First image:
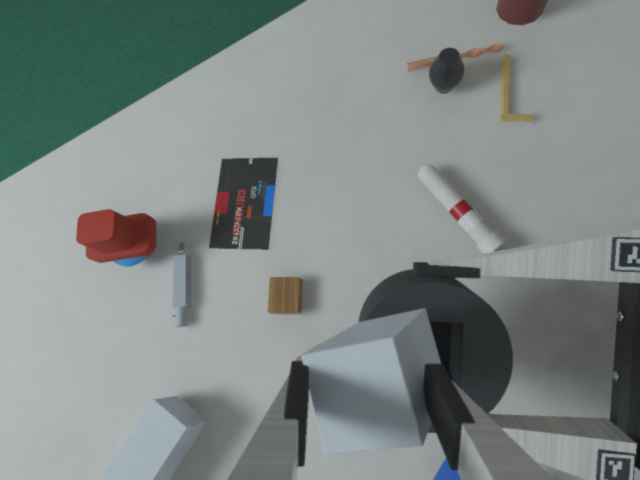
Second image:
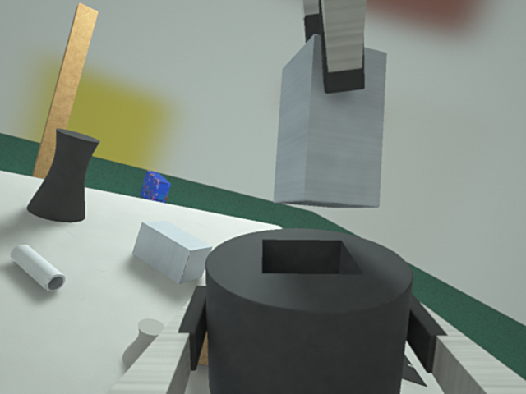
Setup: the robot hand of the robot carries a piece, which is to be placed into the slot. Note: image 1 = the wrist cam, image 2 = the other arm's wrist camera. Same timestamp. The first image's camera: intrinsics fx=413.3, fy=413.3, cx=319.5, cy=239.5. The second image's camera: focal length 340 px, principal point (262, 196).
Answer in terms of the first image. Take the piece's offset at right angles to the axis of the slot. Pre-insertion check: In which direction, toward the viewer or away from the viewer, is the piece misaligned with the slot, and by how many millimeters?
Toward the viewer, 11.7 mm

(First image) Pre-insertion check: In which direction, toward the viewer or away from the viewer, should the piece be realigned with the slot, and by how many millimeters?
Away from the viewer, 11.7 mm

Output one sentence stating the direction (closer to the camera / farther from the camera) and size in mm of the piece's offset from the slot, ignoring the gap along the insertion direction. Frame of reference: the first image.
The piece is 11.7 mm closer to the camera.

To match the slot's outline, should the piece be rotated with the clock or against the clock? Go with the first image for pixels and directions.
with

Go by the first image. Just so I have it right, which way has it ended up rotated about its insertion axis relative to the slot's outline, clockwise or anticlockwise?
Anticlockwise

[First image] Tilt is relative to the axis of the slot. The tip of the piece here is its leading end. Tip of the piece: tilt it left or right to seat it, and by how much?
Left by 14.0°

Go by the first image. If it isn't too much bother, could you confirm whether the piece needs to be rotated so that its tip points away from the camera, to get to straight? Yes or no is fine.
No

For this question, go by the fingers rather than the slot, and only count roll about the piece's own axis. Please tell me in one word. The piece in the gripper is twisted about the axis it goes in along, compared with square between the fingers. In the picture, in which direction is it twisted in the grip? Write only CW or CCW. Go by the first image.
CCW

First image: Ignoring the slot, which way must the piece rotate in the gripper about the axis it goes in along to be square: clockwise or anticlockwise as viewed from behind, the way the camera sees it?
clockwise

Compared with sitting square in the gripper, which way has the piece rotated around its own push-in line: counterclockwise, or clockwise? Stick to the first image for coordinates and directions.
It has rotated counterclockwise, by 16.8 degrees.

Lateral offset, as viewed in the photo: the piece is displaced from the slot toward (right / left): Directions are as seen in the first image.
Left
